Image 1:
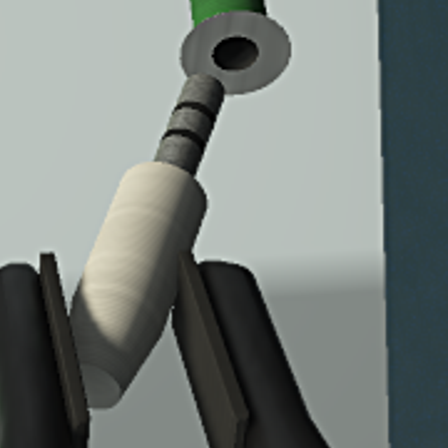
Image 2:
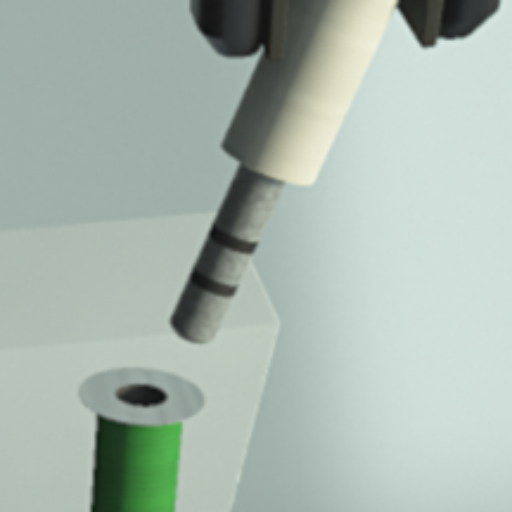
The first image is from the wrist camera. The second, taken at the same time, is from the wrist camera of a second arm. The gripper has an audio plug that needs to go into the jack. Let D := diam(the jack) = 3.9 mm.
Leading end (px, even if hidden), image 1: [205, 86]
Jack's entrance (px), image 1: [235, 53]
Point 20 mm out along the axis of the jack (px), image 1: [261, 219]
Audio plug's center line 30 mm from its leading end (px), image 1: [106, 342]
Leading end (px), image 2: [188, 335]
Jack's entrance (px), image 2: [141, 395]
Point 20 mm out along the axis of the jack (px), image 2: [161, 140]
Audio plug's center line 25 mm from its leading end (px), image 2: [334, 15]
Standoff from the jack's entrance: 5.2 mm
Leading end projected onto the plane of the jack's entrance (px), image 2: [182, 399]
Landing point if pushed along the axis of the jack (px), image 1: [200, 46]

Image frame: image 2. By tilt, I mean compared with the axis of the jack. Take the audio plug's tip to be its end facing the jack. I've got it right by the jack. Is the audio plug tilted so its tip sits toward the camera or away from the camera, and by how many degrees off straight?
Tip toward the camera, 3.9°

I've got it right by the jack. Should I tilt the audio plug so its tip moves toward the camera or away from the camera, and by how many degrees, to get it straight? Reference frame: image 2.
Tip away from the camera, 3.9°

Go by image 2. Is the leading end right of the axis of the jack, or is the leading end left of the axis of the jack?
Right

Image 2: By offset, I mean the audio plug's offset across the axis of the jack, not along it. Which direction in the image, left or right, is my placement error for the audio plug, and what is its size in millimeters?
Right, 3.1 mm

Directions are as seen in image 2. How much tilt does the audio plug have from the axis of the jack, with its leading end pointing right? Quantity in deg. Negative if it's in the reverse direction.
-17.9

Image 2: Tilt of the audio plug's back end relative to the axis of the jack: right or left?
Right
